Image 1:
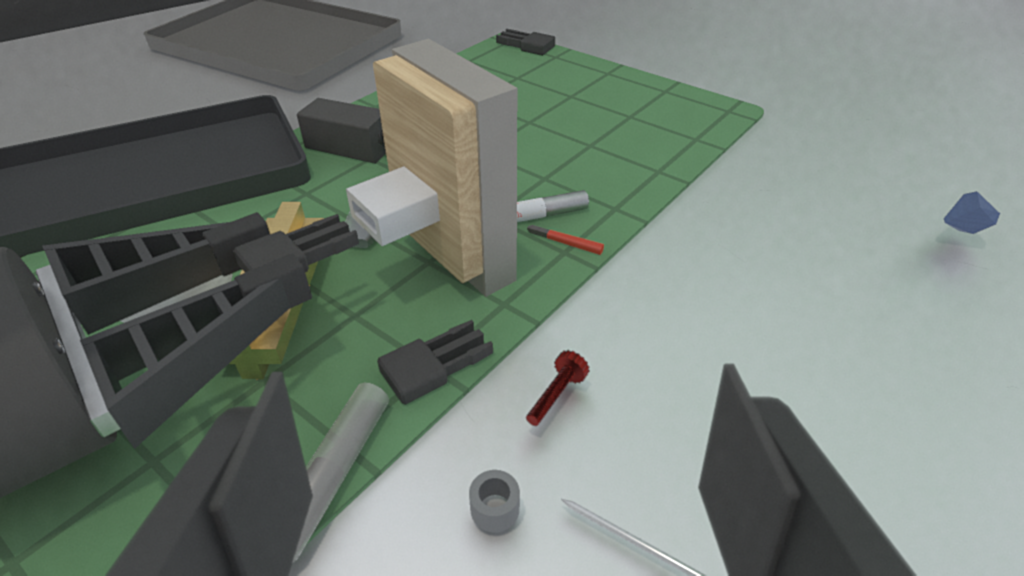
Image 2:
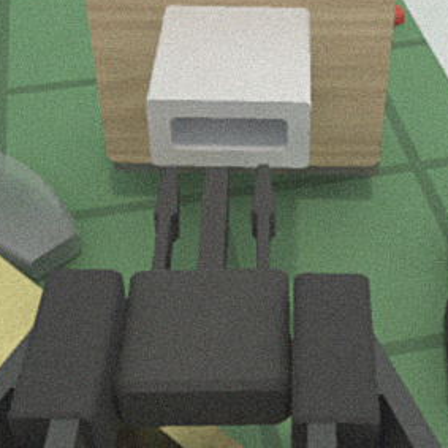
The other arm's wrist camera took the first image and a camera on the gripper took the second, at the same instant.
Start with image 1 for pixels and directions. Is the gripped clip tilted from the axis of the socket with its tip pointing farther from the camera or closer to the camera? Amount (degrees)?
Farther, 2 degrees

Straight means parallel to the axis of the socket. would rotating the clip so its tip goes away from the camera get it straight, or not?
no

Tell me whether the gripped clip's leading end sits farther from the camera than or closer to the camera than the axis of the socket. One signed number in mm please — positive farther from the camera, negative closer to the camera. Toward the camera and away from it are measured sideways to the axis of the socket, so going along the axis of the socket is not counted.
3.4

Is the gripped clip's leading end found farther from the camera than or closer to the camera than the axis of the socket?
Farther

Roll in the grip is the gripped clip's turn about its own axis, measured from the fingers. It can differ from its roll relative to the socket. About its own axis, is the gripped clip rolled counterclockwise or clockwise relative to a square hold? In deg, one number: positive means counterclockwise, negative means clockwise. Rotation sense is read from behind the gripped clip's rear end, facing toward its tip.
1

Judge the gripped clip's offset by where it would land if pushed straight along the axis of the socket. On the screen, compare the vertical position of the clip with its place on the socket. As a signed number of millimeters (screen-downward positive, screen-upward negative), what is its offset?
+1.9 mm

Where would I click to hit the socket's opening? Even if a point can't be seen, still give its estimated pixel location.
(364, 217)

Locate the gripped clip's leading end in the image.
(348, 228)

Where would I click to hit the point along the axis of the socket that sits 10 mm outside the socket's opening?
(342, 226)

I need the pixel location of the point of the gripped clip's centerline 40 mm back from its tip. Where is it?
(257, 265)

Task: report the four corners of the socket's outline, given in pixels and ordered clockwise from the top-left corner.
(351, 199), (374, 221), (377, 235), (354, 213)

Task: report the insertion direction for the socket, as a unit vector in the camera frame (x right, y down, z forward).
[0.78, -0.42, 0.46]

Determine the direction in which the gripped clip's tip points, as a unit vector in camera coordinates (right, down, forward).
[0.77, -0.41, 0.49]

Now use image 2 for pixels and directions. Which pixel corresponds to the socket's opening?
(229, 134)

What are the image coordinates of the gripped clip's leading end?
(218, 179)

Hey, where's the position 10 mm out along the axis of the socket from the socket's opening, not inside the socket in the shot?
(225, 174)

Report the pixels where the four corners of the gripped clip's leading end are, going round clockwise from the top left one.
(165, 165), (269, 163), (269, 192), (168, 194)

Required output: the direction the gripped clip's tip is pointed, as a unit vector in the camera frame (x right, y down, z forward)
[-0.02, -0.58, 0.81]

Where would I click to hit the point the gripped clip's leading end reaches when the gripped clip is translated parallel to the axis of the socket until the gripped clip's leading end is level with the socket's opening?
(220, 149)

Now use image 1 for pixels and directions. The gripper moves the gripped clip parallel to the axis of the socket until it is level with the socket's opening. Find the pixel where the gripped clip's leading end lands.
(363, 222)
